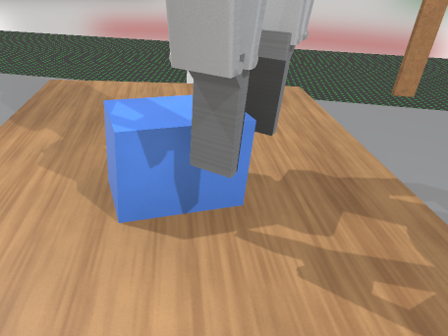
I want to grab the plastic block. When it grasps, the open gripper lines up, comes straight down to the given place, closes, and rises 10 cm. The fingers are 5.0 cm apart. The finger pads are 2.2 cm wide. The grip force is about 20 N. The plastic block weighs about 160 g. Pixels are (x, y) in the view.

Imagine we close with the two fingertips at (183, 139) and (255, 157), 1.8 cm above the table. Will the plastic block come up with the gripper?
No.
